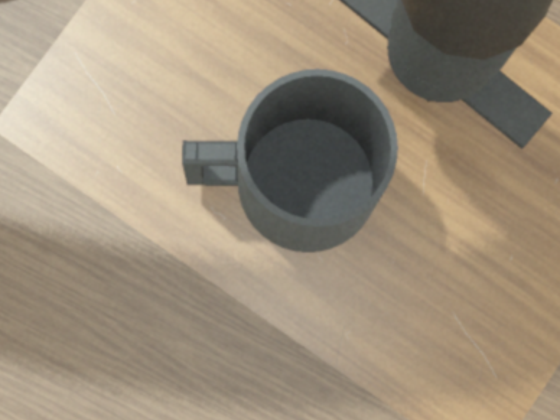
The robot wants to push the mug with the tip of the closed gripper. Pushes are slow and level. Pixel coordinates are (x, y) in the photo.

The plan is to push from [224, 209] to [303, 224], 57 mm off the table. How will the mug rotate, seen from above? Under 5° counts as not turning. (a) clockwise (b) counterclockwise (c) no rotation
b
